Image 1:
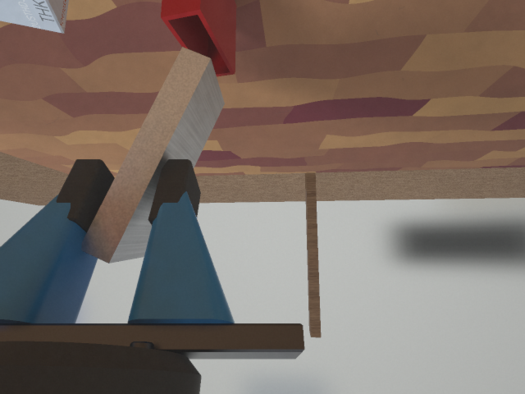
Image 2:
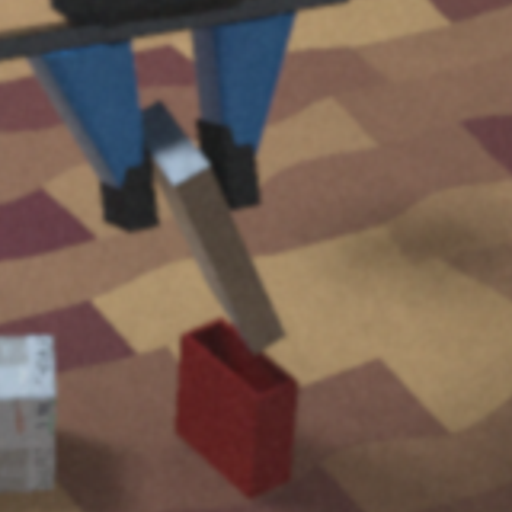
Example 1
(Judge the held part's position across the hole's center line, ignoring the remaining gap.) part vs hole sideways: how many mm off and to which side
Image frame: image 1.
1.9 mm, right

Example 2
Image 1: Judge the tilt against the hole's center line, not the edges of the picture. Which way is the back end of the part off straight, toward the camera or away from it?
Away from the camera, by 8°.

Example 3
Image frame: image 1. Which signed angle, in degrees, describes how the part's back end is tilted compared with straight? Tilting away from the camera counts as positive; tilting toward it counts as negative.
+8°

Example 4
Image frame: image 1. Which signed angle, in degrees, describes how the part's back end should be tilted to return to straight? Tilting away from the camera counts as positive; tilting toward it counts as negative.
-8°

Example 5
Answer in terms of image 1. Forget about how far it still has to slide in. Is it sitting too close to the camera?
Yes

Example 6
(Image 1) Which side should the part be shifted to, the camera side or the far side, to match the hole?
The far side, 2.5 mm.

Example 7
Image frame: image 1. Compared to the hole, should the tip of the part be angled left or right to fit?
Left.

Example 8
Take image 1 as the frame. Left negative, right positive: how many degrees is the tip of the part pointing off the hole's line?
22°

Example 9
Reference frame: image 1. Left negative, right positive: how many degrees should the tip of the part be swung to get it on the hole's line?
-22°

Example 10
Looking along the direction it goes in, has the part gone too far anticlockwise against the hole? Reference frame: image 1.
No

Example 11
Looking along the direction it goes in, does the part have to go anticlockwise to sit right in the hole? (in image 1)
Yes

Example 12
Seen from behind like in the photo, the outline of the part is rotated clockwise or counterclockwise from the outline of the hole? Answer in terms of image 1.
clockwise
